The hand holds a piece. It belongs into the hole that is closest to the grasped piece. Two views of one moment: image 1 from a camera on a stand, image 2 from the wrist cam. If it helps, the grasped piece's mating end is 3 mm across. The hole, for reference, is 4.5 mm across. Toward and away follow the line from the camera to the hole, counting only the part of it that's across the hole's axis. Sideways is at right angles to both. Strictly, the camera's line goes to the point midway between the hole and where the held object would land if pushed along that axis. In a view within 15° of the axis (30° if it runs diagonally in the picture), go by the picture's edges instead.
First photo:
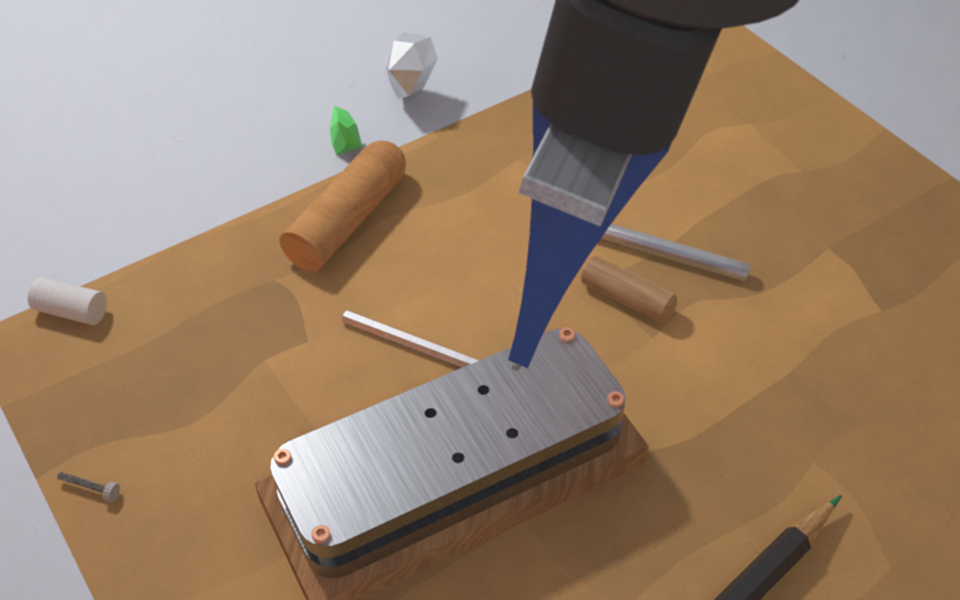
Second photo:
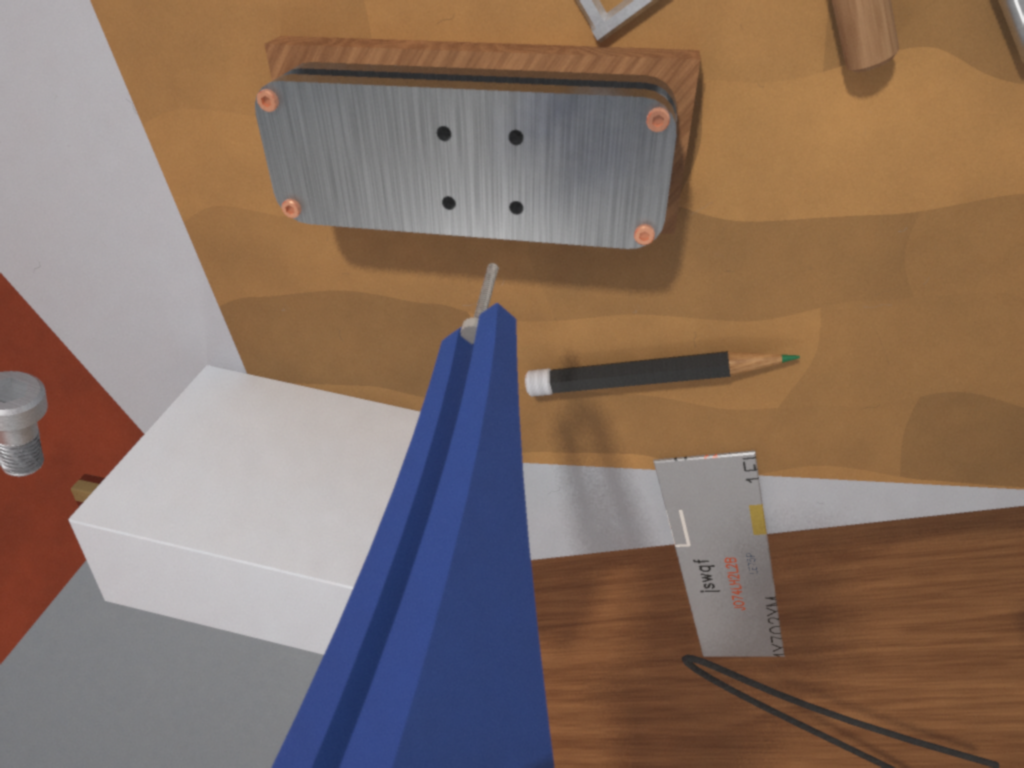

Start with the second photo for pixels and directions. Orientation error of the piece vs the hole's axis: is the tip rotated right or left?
Left
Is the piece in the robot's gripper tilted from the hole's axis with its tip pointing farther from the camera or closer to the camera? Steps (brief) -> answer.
If it were straight, the piece would be seen about 31° from end-on
It's seen about 47° from end-on
Its rear end leans 47 - 31 = 16° farther from the camera, so its tip points closer to the camera
So: Closer
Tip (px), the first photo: (515, 367)
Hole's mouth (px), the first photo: (512, 433)
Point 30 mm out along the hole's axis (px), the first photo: (513, 382)
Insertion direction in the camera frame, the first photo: [0.00, 0.66, 0.75]
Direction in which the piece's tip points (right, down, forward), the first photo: [-0.13, 0.45, 0.88]
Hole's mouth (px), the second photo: (516, 207)
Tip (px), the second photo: (493, 266)
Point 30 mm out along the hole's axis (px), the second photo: (496, 252)
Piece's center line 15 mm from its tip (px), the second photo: (481, 308)
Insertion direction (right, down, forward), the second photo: [0.19, -0.61, 0.77]
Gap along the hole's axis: 37.9 mm
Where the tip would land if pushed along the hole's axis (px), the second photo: (518, 208)
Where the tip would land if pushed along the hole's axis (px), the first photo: (514, 432)
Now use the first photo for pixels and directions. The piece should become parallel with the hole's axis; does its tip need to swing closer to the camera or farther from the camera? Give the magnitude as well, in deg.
Unclear from this view: probably between 27 degrees closer and 12 degrees farther. A closer look or another angle would help.
